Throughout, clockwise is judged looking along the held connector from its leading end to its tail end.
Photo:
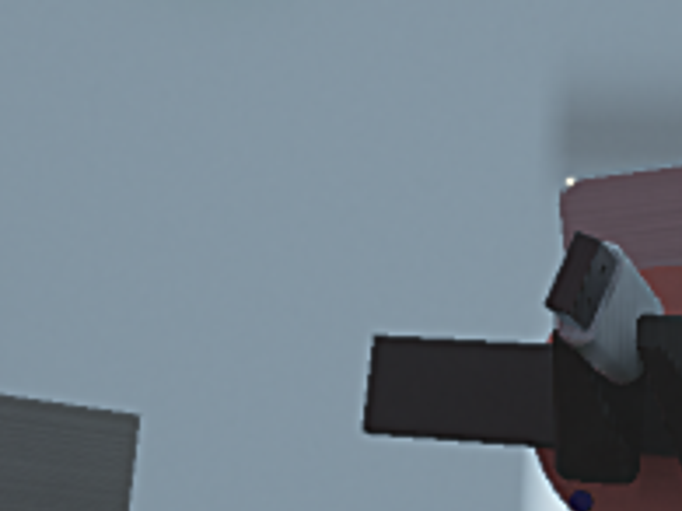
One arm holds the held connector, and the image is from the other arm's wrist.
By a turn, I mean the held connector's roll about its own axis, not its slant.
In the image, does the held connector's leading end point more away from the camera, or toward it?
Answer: toward
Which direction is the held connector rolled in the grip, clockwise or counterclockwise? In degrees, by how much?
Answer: clockwise, 19°
